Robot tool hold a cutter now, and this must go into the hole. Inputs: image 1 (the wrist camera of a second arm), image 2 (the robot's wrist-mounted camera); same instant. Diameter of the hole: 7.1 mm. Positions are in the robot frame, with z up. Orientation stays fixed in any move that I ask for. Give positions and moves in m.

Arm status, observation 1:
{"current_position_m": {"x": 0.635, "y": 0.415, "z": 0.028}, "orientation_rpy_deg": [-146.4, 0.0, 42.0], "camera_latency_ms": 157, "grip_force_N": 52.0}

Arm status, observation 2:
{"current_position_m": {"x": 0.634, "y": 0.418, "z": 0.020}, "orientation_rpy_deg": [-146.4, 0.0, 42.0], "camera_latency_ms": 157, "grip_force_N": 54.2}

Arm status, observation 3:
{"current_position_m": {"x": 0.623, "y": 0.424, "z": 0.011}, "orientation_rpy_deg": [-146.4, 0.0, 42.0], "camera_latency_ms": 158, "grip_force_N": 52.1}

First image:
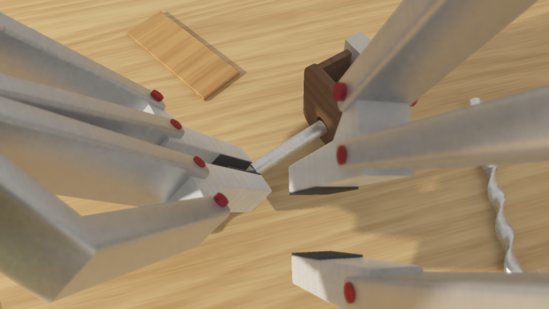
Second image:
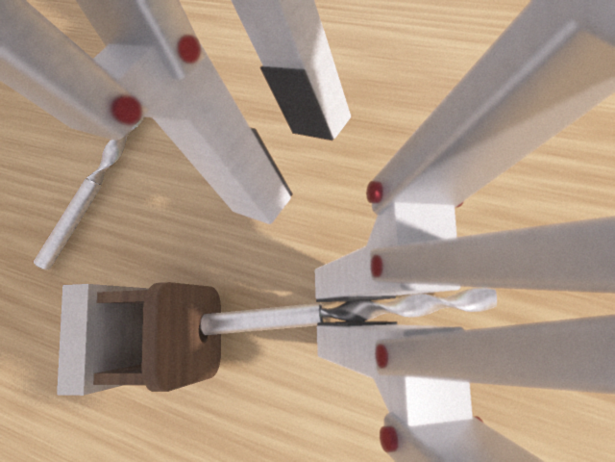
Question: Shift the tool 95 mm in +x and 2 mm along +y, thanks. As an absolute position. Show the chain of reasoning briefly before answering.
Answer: Now at {"x": 0.623, "y": 0.424, "z": 0.011}
Move by {"x": 0.095, "y": 0.002, "z": 0.000}
x: 0.623 + 0.095 = 0.718
y: 0.424 + 0.002 = 0.426
z: 0.011 + 0.000 = 0.011
Answer: {"x": 0.718, "y": 0.426, "z": 0.011}
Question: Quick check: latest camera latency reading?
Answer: 158 ms
